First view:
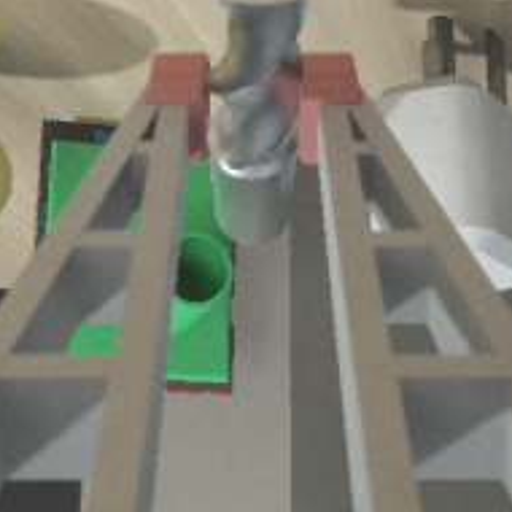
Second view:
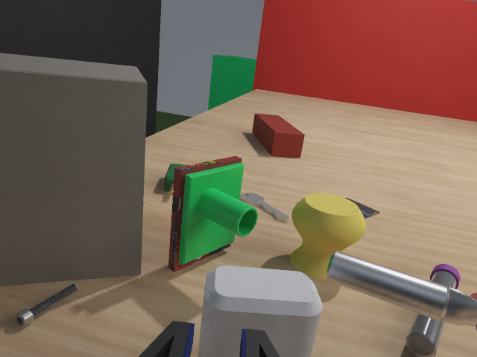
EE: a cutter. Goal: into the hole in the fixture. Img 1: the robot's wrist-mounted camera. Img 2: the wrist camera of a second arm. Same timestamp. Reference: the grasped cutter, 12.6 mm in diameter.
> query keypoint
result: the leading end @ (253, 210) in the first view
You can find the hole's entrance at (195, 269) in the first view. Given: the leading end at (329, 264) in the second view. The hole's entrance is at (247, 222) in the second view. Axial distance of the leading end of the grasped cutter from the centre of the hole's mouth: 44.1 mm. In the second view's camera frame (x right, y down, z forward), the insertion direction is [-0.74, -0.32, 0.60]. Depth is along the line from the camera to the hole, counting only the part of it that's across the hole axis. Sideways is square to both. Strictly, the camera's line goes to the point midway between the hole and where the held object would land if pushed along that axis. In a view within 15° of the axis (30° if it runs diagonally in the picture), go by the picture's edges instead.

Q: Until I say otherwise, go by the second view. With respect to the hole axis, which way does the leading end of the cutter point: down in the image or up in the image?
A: down

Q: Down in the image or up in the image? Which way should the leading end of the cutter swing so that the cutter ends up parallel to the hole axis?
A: up

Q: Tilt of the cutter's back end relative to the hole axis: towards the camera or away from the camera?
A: away

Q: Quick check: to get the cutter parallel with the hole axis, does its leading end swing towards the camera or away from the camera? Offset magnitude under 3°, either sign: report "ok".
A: away
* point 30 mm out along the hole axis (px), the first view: (232, 231)
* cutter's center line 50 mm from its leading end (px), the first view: (252, 114)
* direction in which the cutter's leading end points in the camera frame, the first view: [0.00, 0.36, 0.93]
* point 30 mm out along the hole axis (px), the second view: (300, 249)
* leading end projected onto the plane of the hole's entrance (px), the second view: (247, 222)
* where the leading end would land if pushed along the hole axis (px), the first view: (195, 269)
